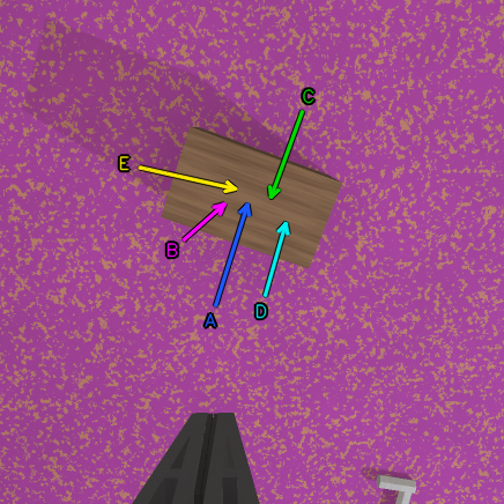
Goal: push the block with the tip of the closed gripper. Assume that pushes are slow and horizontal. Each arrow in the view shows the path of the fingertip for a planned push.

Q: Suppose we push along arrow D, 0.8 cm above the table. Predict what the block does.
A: It slides, and turns counterclockwise by about 25° (seen from above).

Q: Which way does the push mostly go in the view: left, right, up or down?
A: up

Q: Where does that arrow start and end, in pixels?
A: From (265, 295) to (285, 223)
